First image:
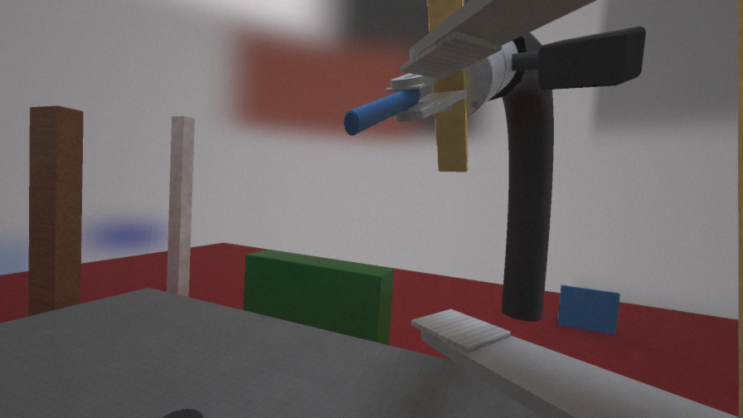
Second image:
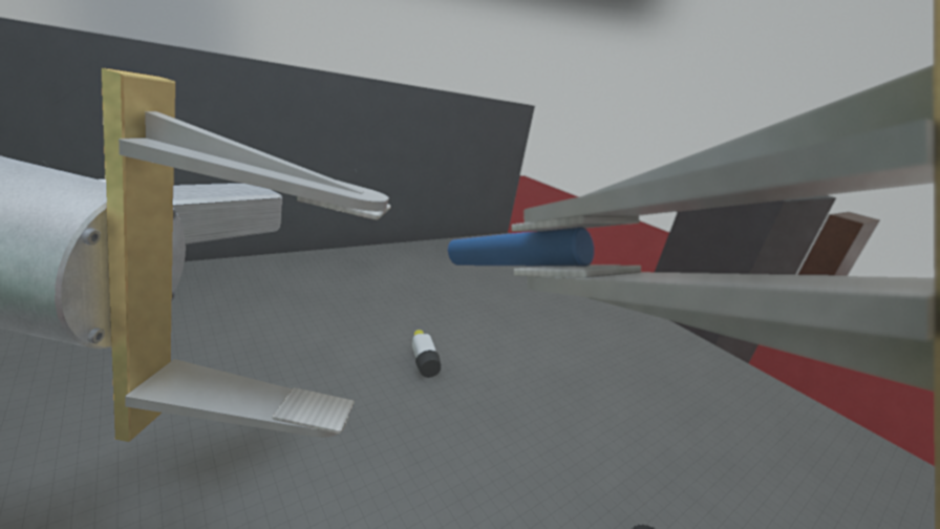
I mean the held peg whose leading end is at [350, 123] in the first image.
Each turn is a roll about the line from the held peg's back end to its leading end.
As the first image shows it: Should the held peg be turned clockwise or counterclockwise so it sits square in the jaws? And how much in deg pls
16 degrees counterclockwise
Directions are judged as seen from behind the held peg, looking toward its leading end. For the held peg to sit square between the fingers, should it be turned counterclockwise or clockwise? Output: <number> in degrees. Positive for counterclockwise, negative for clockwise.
-16
